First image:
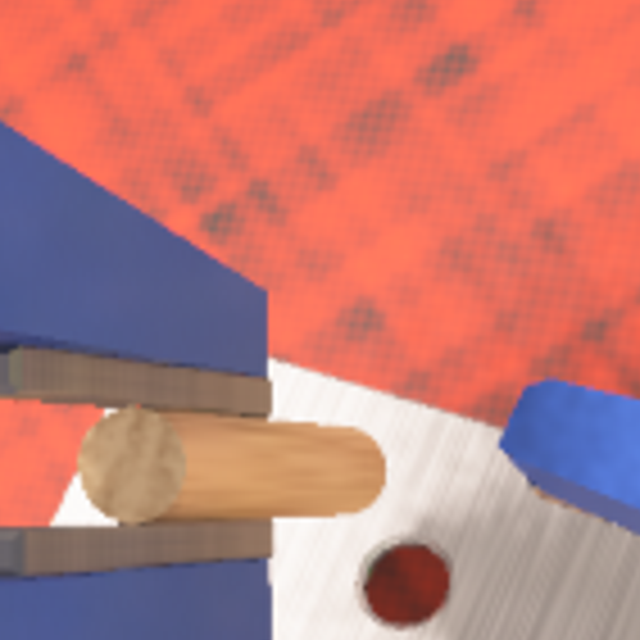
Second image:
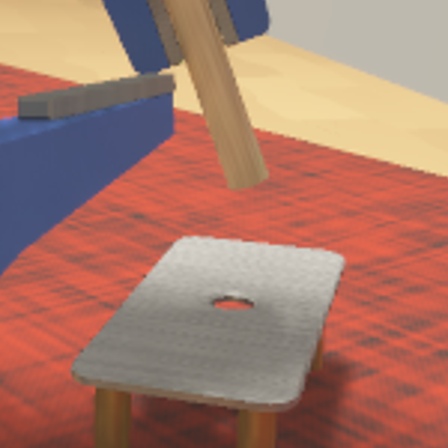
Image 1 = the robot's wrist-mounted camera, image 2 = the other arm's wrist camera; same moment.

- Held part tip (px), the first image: [343, 470]
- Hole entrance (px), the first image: [404, 581]
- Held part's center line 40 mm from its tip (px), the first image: [139, 465]
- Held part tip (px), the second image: [249, 181]
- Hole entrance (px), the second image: [232, 300]
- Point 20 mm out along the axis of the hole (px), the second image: [237, 174]
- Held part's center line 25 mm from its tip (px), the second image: [196, 30]
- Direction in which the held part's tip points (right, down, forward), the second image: [0.33, 0.94, 0.09]
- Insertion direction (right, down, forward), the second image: [-0.03, 1.00, 0.08]
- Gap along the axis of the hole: 19 mm
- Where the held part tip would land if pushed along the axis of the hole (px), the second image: [244, 300]
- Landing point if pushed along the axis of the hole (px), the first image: [406, 558]
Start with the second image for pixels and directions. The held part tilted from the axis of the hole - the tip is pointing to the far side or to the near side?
Far side
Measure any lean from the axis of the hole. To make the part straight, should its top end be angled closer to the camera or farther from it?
It should be angled farther from the camera.
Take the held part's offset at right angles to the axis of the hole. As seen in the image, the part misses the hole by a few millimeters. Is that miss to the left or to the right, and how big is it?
To the right, 2 mm
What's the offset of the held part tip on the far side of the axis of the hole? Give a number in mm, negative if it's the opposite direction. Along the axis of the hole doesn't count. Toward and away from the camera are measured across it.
0
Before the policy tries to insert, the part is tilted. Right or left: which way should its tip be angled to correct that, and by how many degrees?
Left, 21 degrees
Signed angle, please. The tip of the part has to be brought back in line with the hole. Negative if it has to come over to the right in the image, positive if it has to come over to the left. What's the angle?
21°
